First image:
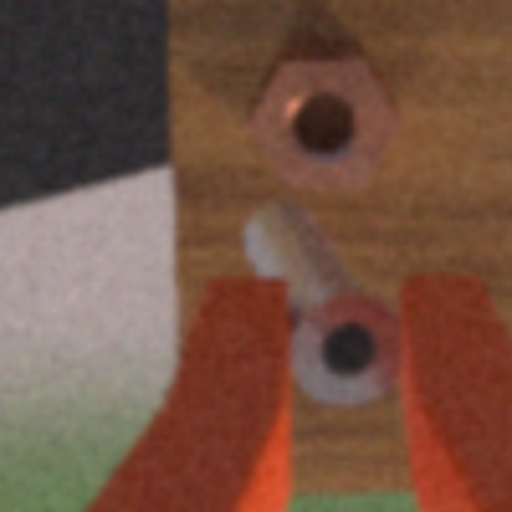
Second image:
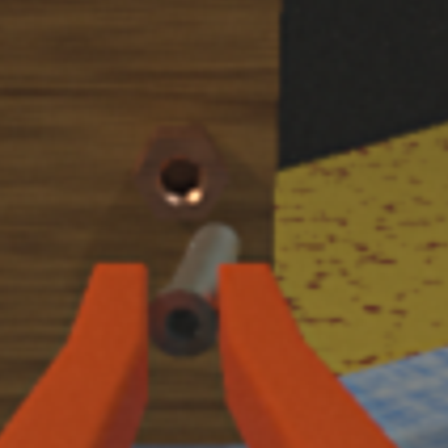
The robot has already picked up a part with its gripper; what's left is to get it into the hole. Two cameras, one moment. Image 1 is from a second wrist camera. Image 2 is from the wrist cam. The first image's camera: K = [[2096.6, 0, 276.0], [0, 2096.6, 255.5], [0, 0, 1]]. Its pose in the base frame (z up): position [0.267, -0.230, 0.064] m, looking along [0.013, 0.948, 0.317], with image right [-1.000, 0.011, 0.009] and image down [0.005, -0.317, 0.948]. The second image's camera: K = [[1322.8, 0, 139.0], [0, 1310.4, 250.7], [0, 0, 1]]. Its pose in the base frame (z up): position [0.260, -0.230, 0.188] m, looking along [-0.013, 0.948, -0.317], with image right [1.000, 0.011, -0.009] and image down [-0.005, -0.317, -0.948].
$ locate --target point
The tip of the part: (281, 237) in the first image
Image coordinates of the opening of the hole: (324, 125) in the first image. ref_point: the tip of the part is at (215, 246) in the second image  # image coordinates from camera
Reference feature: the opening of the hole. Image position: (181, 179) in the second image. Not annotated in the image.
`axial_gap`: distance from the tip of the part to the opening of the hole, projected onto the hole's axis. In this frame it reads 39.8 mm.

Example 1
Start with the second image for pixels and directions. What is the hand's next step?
Swing the part's back end 11° right, pivoting on its tip. Shift the part 4.5 mm left. Then guide it straight in.
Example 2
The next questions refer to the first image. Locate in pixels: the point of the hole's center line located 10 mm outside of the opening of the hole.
(325, 149)
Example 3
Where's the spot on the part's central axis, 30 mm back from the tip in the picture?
(345, 343)
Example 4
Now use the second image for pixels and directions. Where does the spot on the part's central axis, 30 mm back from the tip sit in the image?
(183, 320)
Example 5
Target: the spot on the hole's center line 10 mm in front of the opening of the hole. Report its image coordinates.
(182, 194)
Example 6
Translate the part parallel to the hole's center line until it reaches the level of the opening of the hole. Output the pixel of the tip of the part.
(206, 177)
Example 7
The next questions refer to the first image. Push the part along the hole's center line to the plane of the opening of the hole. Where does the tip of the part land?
(284, 128)
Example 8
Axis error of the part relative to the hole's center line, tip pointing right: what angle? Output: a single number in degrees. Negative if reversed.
-10
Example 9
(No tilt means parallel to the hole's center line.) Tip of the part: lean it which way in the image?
Right
